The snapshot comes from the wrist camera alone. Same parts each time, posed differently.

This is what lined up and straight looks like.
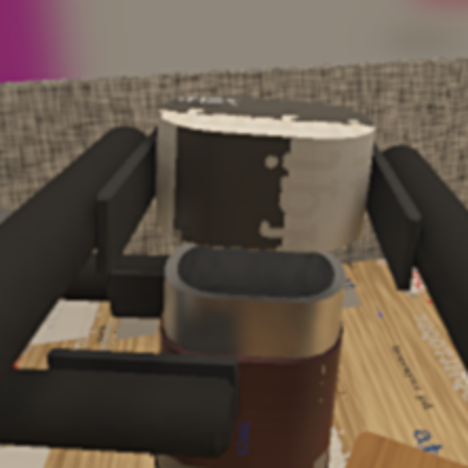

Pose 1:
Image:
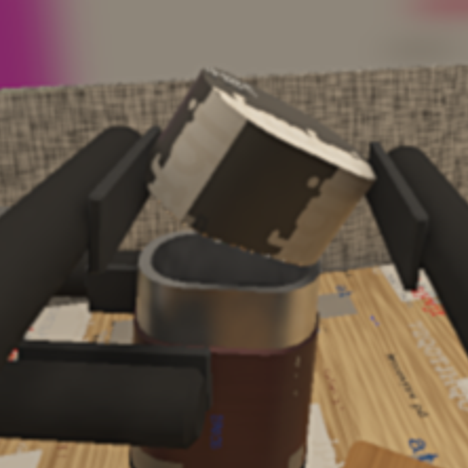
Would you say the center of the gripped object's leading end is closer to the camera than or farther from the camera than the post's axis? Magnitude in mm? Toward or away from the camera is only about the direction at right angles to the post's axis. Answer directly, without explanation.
0.1 mm closer
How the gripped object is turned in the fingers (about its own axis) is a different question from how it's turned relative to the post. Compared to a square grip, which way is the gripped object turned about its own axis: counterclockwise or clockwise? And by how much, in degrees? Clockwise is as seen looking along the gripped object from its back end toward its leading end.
24° counterclockwise
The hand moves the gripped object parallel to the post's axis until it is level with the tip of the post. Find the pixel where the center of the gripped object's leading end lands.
[232, 258]

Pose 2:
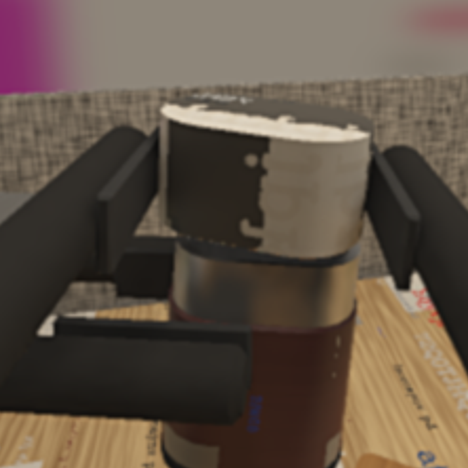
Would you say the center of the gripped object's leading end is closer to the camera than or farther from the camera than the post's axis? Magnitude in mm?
0.7 mm farther
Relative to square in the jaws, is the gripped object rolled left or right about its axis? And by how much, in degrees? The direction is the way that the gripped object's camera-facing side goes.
14° left
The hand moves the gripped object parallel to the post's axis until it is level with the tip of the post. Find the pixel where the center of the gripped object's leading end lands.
[259, 234]

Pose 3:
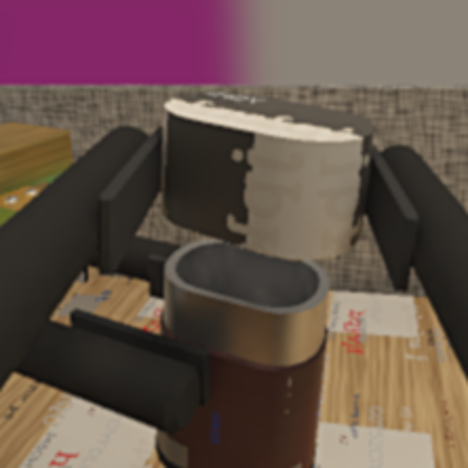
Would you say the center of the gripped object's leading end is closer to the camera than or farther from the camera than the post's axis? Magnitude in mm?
7.3 mm closer
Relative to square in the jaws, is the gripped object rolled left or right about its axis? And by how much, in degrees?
25° left
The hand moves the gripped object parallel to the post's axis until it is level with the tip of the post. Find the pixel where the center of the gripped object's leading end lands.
[254, 290]

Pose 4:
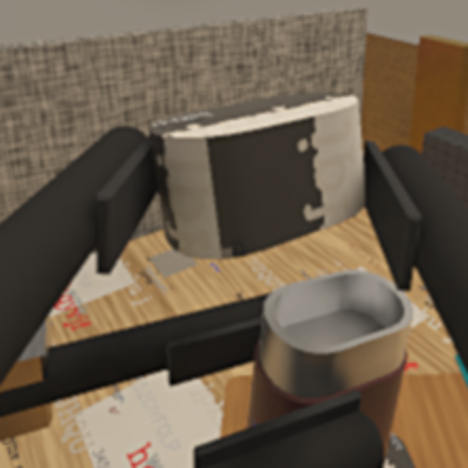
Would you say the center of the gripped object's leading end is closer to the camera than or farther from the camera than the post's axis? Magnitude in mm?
12.3 mm closer
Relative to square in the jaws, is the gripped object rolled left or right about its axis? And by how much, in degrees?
30° right
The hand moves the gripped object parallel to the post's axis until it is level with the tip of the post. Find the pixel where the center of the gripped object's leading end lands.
[255, 327]

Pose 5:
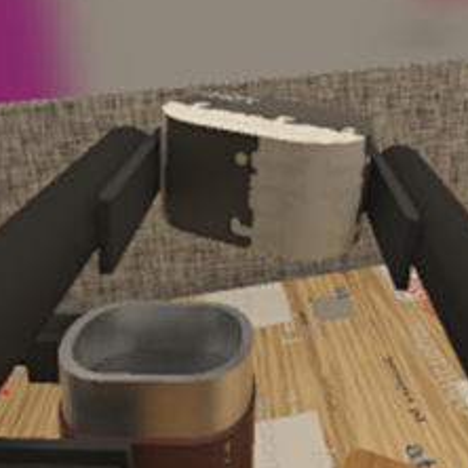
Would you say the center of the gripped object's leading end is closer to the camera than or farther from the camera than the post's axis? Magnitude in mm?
4.7 mm farther
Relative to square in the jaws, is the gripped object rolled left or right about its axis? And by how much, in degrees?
22° left
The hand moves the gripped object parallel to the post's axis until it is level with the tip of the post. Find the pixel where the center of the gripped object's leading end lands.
[257, 316]

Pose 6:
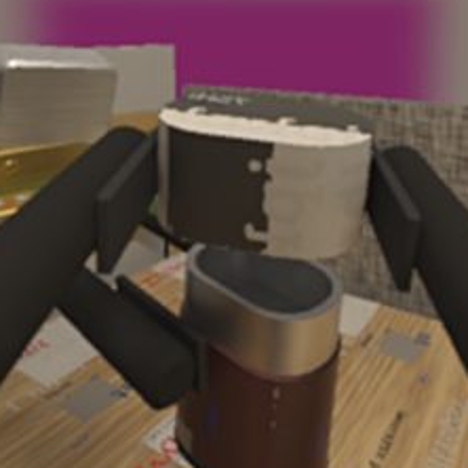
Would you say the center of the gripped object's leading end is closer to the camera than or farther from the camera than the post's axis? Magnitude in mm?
4.1 mm closer
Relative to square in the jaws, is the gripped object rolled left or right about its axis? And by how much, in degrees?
11° left
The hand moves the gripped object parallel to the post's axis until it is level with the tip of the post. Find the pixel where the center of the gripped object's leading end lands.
[256, 280]

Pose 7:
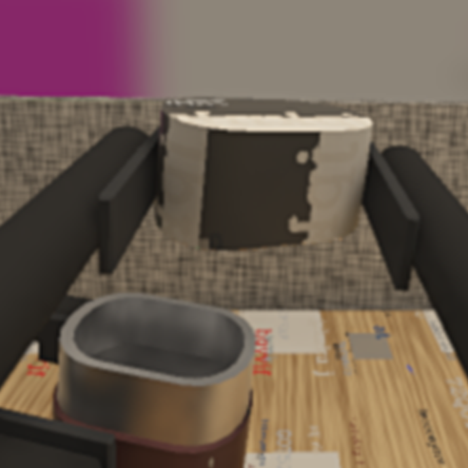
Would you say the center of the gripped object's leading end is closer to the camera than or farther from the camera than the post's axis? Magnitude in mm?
6.6 mm farther
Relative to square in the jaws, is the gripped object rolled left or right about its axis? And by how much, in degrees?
22° right
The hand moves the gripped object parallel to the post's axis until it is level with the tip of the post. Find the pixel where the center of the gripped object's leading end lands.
[246, 318]
